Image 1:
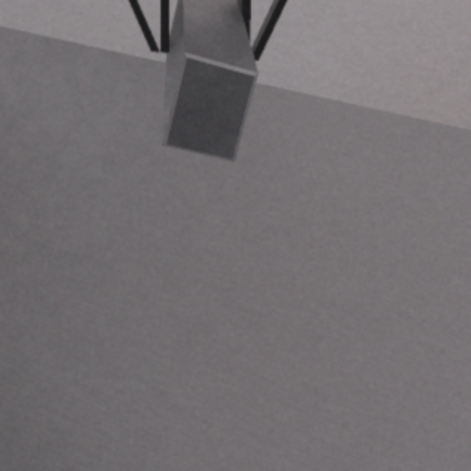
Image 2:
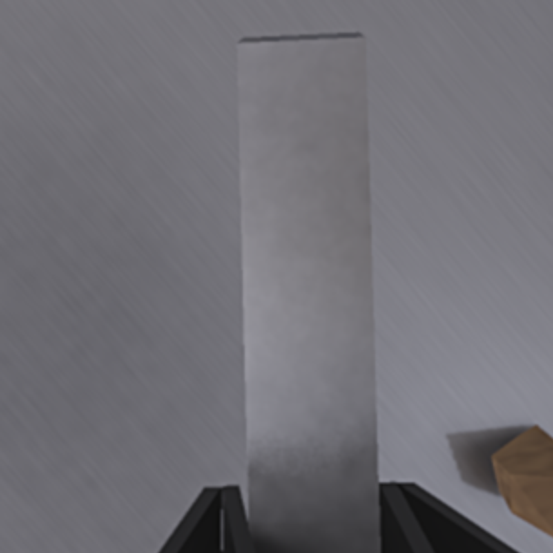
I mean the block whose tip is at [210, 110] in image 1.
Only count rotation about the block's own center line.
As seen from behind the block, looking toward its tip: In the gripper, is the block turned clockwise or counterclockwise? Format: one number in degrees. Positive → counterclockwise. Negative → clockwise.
11
